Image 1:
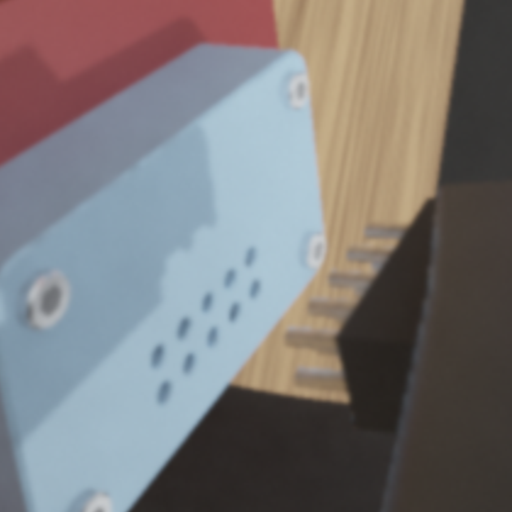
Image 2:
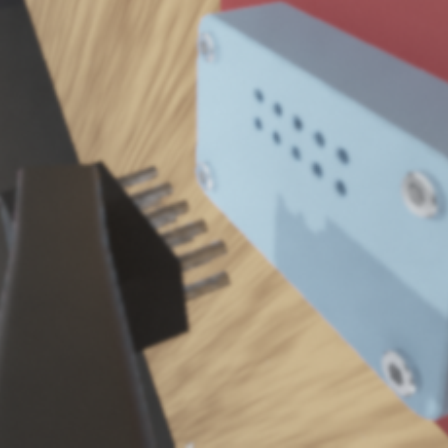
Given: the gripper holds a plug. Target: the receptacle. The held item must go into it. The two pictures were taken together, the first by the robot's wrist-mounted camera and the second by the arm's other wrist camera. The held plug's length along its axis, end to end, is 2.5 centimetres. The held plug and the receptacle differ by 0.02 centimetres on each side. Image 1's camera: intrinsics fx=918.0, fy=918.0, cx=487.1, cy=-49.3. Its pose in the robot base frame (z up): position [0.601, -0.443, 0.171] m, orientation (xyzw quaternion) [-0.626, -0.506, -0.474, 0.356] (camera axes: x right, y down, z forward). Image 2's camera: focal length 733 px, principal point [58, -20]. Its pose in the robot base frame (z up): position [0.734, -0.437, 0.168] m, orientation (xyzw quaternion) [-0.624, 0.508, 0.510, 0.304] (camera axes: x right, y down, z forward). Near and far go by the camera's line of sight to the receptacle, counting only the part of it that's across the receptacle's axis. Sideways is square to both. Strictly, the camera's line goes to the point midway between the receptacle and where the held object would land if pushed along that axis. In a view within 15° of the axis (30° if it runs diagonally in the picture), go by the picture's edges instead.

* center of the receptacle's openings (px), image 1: [211, 320]
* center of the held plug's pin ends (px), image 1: [335, 297]
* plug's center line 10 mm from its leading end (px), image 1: [413, 302]
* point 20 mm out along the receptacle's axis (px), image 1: [354, 345]
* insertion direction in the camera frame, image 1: [-0.95, -0.03, 0.30]
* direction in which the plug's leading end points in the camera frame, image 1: [-0.94, 0.07, 0.32]
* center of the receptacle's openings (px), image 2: [295, 139]
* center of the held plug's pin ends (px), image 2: [188, 220]
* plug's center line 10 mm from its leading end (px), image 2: [125, 243]
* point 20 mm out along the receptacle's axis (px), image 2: [178, 167]
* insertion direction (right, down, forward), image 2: [0.95, -0.14, 0.30]
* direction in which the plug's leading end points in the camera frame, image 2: [0.94, -0.24, 0.26]
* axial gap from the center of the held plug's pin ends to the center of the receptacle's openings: 19 mm
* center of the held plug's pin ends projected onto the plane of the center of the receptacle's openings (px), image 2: [301, 190]
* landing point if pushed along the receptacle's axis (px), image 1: [194, 274]
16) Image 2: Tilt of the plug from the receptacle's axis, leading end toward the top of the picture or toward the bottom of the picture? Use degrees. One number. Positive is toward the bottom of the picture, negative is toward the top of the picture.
-4.7
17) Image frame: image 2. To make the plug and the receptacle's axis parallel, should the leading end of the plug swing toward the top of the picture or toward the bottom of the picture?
down
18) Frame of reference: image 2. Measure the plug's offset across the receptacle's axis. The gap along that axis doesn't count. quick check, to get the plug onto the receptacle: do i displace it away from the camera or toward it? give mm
toward the camera, 3 mm
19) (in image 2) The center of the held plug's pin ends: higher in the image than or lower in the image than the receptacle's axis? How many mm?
lower, 7 mm
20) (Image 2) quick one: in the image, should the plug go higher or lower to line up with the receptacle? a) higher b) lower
a
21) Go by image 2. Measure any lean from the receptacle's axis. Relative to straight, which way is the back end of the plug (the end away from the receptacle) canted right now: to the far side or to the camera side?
Far side
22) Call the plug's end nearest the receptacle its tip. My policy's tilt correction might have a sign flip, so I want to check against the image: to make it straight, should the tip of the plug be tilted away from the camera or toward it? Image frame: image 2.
The tip should be tilted away from the camera.
